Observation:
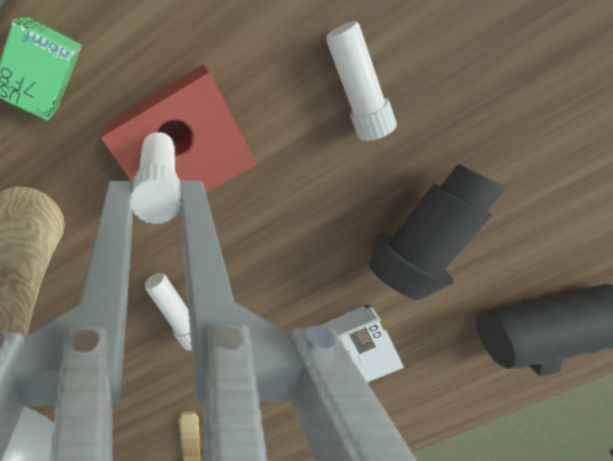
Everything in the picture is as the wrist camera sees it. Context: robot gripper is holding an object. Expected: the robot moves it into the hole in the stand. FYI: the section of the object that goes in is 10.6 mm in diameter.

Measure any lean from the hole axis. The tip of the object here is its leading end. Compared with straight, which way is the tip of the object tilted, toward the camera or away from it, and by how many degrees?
Toward the camera, 2°
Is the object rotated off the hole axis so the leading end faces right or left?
Right
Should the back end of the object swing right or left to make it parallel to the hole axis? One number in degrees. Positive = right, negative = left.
2
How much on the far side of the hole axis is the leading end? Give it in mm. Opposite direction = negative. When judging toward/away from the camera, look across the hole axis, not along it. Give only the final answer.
1.9
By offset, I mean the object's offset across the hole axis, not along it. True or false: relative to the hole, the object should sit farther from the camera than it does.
False
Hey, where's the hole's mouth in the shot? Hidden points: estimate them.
(174,139)
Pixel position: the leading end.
(158,146)
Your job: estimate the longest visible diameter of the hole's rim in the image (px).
37
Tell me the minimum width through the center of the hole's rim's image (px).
36
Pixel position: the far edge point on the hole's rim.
(175,156)
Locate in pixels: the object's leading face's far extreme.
(159,159)
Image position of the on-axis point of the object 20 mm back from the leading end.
(157,170)
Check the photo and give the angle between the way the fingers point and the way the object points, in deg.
6
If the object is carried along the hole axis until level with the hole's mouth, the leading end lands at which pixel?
(158,146)
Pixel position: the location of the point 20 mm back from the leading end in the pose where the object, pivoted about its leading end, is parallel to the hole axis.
(158,167)
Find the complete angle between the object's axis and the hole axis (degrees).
3
